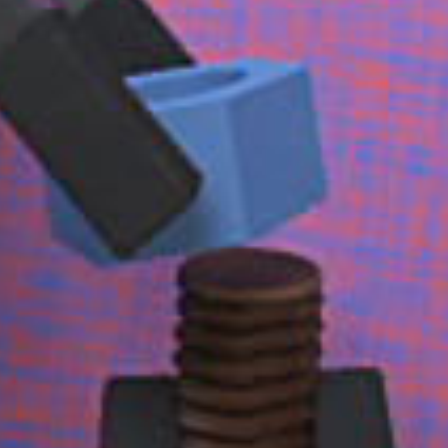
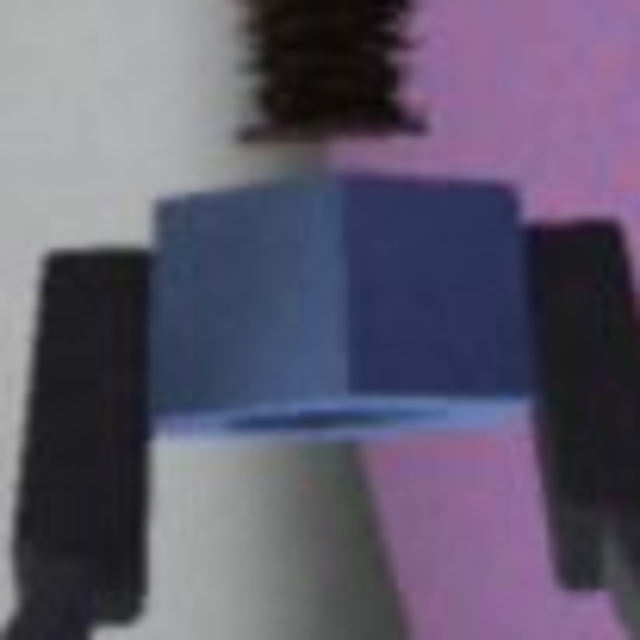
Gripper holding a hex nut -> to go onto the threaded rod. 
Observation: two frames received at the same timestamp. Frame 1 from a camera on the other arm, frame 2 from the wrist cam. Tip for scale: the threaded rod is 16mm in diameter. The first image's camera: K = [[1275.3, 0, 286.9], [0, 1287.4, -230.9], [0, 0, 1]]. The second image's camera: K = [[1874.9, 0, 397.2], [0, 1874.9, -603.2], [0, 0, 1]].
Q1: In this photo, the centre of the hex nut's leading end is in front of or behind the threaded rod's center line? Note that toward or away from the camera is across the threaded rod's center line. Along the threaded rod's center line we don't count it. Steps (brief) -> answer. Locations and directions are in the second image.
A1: The second image: leading end at (334, 209), threaded rod at (331, 141)
The first image: leading end at (189, 219), threaded rod at (250, 268)
Let g be the gap along the axis, d the offset away from the second image's camera, and s the offset to the right in the second image
s ≈ 0.0 mm
In the second image it looks 4.6 mm out along the axis: 1.0 g = 4.6
In the first image it looks -6.6 mm across the axis (right is positive): 1.0 d + 0.04 s = -6.6
Solving: g = 4.6 mm, d = -6.6 mm
So: In front
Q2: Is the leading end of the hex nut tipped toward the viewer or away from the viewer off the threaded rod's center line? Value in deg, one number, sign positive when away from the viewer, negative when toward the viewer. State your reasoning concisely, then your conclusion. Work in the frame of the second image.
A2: If it were straight, the hex nut would be seen about 92° from end-on
It's seen about 80° from end-on
Its rear end leans 92 - 80 = 12° toward the viewer, so its leading end points away from the viewer
So: 12
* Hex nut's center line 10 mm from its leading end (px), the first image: (175, 122)
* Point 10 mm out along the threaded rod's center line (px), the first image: (254, 169)
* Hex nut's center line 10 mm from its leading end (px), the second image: (339, 361)
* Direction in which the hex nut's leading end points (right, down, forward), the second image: [-0.05, -0.84, 0.54]
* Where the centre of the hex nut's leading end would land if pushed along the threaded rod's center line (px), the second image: (332, 141)
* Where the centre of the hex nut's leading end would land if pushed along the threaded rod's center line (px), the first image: (188, 265)
